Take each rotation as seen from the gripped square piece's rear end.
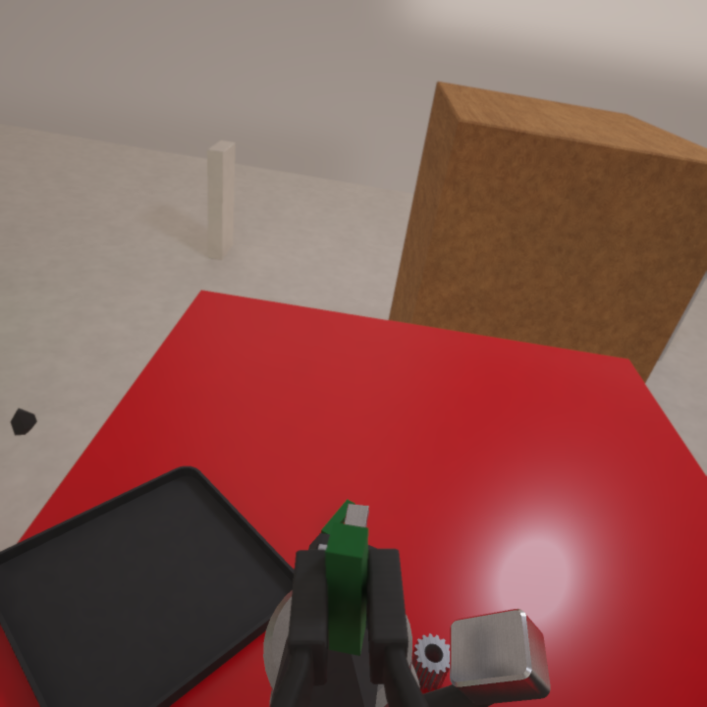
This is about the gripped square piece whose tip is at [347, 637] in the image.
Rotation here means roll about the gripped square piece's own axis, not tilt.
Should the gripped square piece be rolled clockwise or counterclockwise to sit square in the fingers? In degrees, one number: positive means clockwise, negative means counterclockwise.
-12
